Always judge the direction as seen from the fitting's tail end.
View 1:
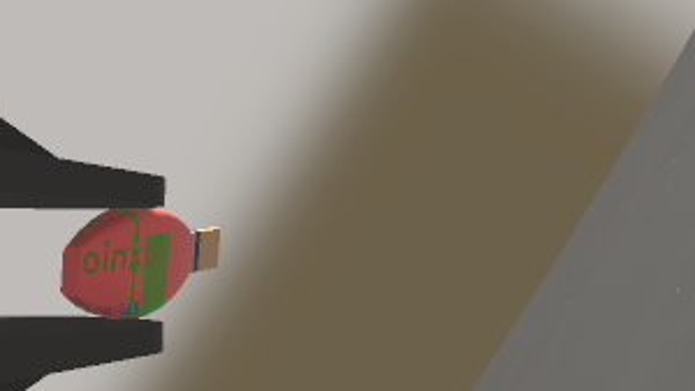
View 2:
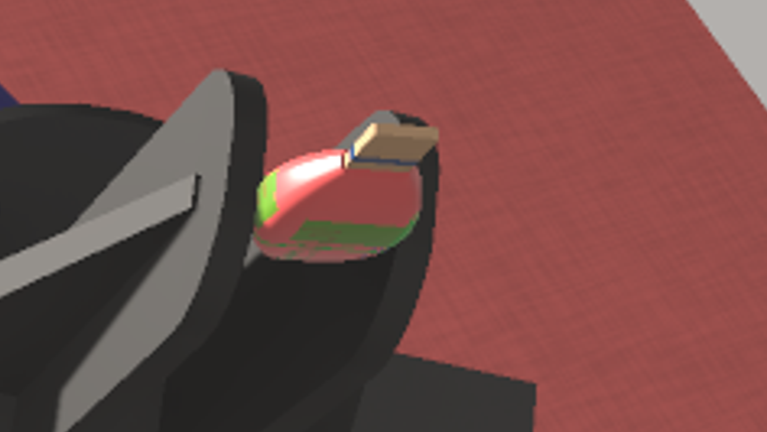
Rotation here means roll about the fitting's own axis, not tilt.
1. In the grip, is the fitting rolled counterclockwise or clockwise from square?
Clockwise
